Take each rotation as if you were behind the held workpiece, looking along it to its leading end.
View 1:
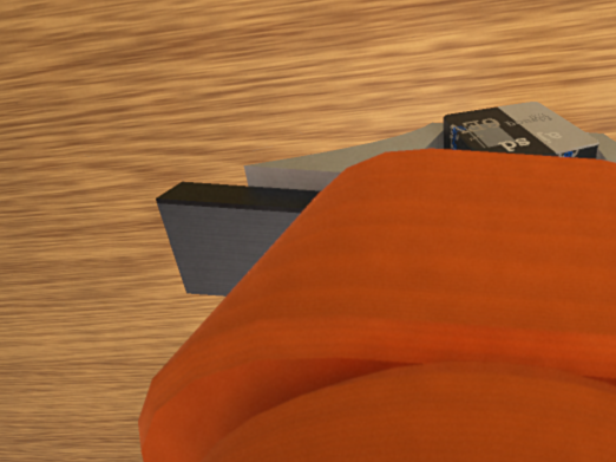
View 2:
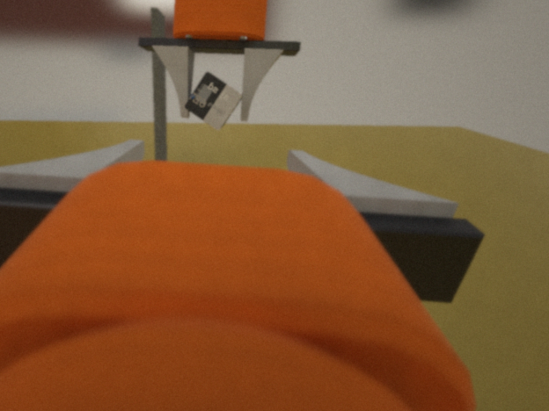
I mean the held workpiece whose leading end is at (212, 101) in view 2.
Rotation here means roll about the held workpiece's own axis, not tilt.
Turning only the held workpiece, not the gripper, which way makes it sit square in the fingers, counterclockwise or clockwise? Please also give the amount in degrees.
Clockwise, 31°

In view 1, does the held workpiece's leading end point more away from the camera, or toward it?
Away

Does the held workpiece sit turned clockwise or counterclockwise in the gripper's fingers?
Counterclockwise
